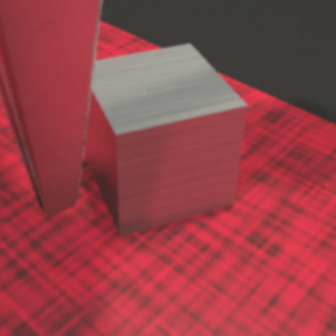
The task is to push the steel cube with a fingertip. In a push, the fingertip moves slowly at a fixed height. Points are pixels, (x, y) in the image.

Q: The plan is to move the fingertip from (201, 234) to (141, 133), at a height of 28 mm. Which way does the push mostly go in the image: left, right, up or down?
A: up

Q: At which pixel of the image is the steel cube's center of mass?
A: (156, 134)

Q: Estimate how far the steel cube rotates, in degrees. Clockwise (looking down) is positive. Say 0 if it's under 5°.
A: 10
